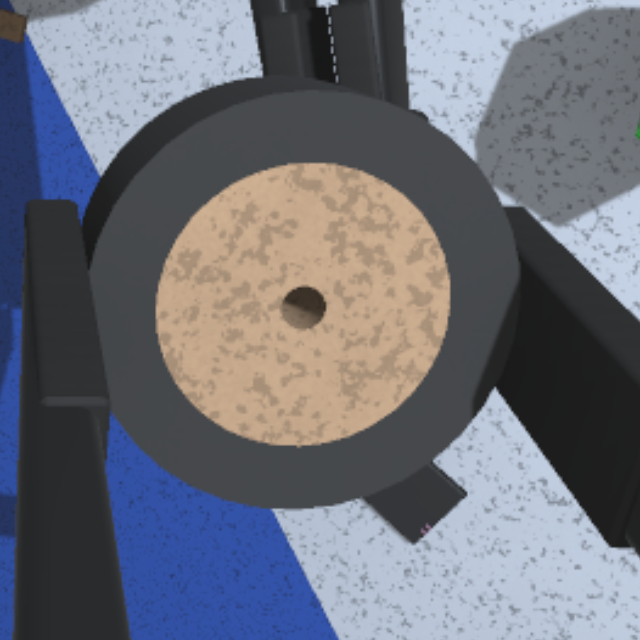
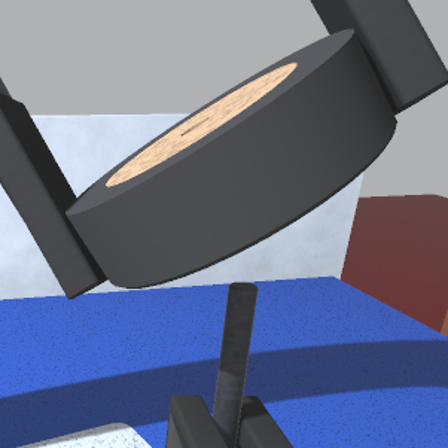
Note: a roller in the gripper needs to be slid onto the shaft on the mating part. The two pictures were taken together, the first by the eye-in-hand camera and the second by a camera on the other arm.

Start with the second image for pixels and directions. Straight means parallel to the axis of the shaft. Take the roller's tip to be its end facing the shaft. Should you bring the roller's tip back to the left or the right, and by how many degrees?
The left, 34°
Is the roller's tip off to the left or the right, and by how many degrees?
The right, 34°
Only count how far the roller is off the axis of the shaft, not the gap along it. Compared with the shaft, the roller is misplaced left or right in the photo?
Left
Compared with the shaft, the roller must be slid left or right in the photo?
Right
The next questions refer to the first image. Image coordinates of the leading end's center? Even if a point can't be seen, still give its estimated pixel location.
(267, 268)
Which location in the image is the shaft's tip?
(283, 235)
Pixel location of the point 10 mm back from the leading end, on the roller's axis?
(290, 293)
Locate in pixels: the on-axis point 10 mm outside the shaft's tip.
(258, 255)
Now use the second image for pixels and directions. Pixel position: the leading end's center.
(238, 204)
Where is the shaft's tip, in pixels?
(243, 285)
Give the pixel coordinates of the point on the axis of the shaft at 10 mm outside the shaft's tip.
(251, 228)
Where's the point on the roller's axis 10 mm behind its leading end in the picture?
(209, 152)
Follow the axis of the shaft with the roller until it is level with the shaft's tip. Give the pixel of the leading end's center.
(228, 284)
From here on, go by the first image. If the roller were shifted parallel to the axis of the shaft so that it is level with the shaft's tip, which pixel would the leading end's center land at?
(300, 238)
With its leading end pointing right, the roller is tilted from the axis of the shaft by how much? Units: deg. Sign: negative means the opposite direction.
-35
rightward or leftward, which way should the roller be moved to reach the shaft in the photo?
leftward
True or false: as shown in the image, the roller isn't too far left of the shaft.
True
